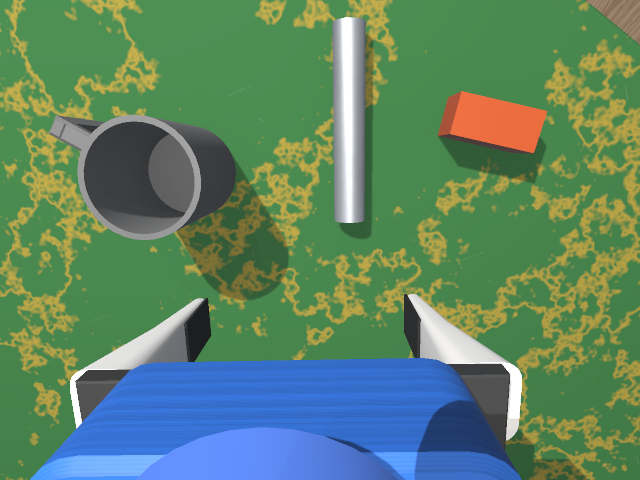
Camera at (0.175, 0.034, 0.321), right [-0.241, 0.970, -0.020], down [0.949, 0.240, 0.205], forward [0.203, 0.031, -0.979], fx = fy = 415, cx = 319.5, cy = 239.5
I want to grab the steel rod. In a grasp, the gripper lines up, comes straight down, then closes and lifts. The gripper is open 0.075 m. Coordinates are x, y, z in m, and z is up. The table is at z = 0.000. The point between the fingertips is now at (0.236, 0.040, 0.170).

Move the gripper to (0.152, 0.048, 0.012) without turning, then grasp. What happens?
It's held firmly, and lifts cleanly.

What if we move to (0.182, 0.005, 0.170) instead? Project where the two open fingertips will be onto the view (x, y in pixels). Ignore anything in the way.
(142, 157) and (351, 150)

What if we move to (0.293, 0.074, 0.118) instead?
(278, 389) and (417, 387)

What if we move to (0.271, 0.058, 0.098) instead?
(262, 331) and (393, 328)

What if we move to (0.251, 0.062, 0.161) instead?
(259, 354) and (439, 350)
